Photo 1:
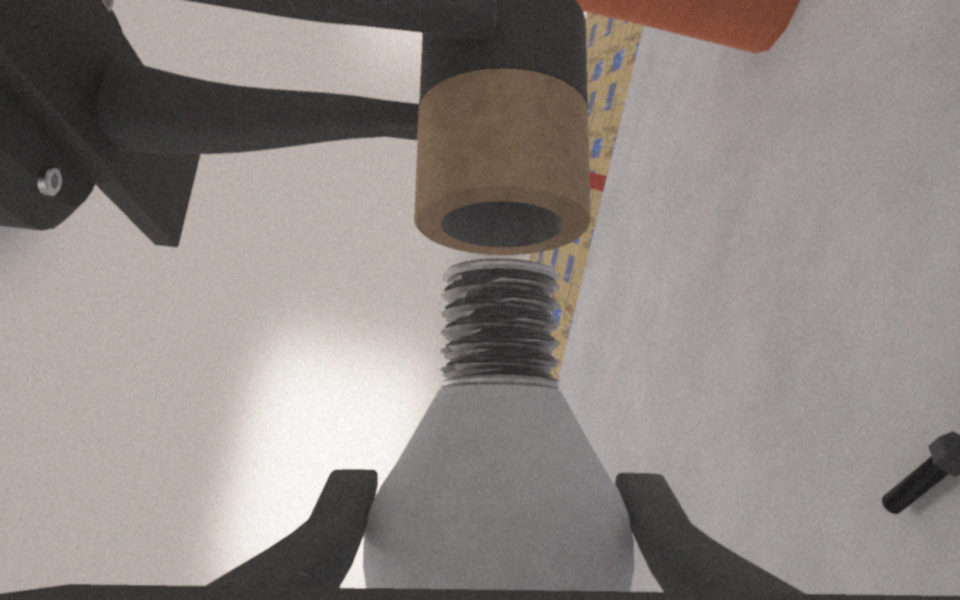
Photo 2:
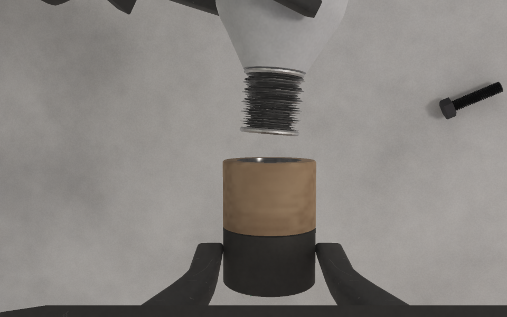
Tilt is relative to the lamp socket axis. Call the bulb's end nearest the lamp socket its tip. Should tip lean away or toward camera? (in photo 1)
away
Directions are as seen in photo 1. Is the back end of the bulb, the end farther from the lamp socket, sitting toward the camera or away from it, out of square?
Away from it
